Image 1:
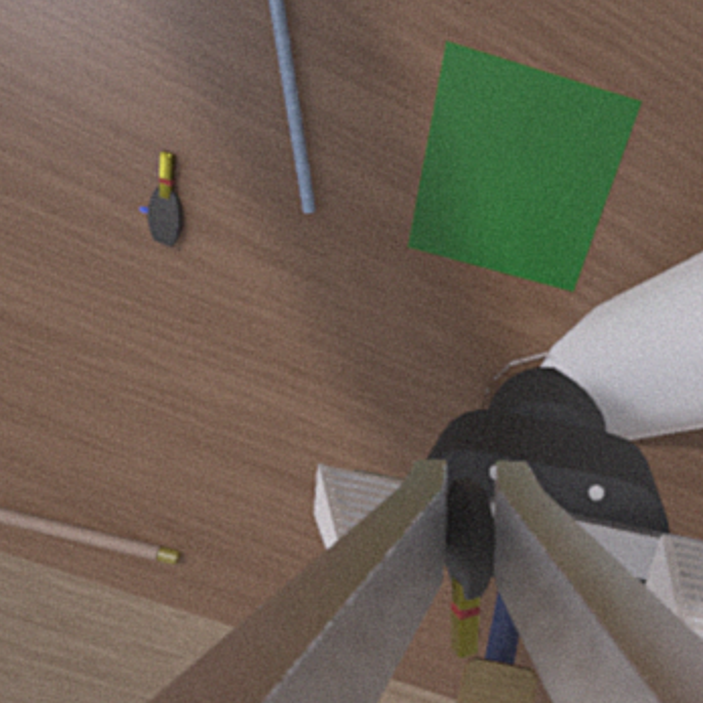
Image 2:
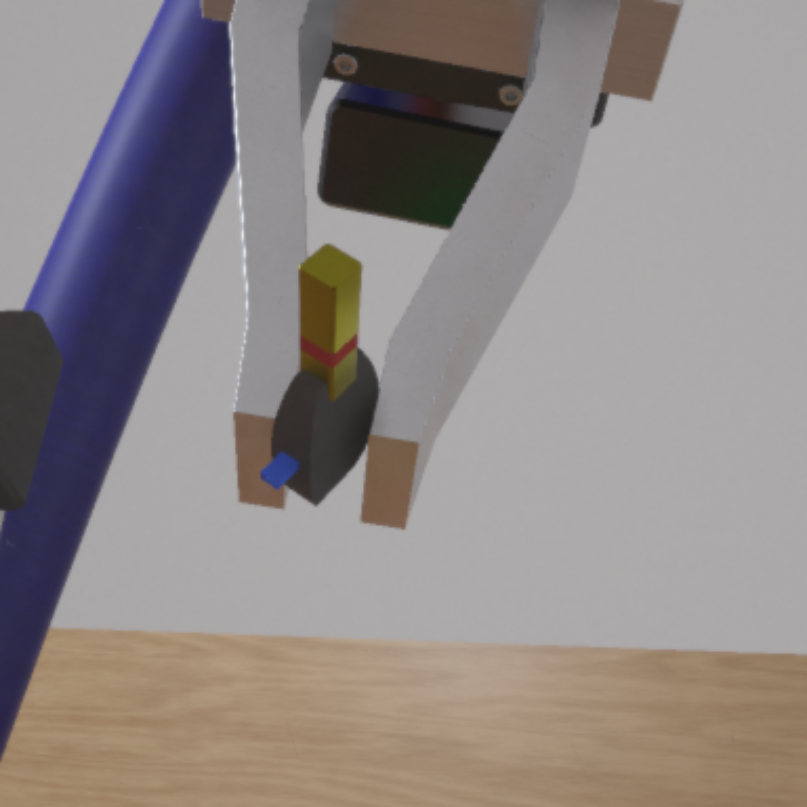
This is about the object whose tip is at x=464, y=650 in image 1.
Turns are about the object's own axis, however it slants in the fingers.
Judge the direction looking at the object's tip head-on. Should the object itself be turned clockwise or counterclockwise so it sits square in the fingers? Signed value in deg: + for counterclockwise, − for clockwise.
28

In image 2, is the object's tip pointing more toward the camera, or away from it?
toward

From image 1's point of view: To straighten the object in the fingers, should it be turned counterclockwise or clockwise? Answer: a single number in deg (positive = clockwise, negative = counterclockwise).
28

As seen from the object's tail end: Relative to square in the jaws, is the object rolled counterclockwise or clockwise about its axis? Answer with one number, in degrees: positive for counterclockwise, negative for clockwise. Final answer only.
28

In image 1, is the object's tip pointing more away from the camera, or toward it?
away

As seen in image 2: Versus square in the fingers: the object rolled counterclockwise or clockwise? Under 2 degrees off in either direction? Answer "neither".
clockwise
